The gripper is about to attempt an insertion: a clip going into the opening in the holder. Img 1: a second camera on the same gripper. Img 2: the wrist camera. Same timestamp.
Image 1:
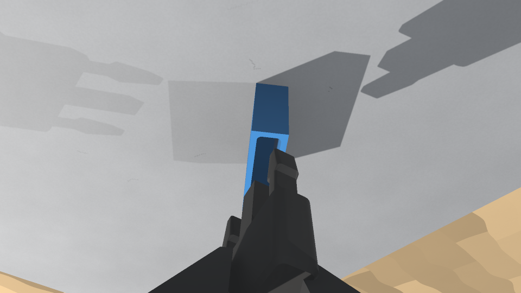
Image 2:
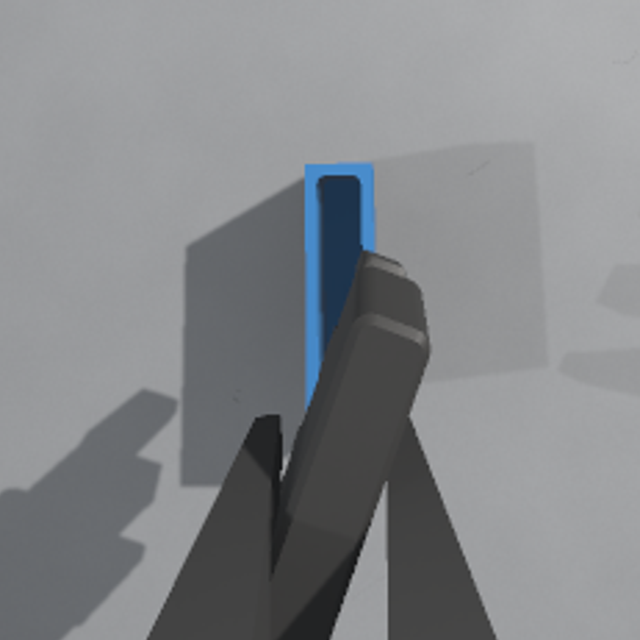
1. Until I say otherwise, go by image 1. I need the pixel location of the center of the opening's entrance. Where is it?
(263, 176)
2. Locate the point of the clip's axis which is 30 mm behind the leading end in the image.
(254, 267)
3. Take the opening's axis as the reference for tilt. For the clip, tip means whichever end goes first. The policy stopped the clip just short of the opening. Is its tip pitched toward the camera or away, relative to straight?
Its tip is pitched away from the camera.
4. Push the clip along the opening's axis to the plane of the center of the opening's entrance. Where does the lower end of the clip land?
(261, 157)
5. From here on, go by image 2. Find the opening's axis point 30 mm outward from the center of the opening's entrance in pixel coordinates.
(331, 298)
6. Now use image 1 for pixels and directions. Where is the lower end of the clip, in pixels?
(259, 191)
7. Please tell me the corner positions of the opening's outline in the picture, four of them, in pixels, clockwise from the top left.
(257, 136), (281, 138), (268, 209), (247, 207)
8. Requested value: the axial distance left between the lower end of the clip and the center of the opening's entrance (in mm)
15 mm
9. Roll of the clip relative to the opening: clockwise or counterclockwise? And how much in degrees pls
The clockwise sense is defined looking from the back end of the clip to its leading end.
Clockwise, 22 degrees
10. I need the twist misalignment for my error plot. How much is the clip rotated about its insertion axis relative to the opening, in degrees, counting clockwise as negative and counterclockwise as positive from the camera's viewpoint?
-22°
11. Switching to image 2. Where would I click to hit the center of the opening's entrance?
(340, 285)
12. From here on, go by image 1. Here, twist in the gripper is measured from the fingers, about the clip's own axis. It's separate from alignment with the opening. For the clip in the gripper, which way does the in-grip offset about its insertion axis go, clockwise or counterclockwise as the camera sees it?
clockwise
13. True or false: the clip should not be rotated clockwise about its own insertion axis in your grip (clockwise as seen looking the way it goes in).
True
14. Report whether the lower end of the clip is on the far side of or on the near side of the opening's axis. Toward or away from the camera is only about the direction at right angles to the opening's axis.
Near side
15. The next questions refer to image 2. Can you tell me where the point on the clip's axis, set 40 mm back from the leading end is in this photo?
(340, 471)
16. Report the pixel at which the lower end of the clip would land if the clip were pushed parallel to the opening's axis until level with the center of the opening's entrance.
(350, 343)
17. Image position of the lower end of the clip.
(347, 354)
